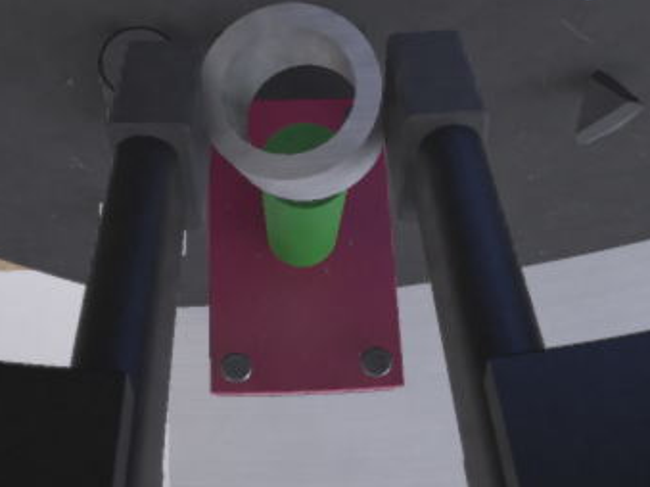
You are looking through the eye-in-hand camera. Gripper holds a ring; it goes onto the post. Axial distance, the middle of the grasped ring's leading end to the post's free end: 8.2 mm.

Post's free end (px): (305, 165)
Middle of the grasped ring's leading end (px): (305, 120)
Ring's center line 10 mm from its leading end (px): (295, 102)
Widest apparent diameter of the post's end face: 92 px
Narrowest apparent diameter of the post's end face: 85 px
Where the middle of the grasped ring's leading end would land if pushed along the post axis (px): (304, 138)
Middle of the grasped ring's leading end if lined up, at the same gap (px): (306, 148)

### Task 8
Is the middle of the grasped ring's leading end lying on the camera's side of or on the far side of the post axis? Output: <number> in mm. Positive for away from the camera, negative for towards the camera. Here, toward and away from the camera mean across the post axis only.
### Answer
+5

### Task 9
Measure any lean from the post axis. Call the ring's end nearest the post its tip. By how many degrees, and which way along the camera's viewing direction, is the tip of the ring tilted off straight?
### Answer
6° away from the camera

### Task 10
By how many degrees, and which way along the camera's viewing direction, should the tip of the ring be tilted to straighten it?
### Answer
6° toward the camera
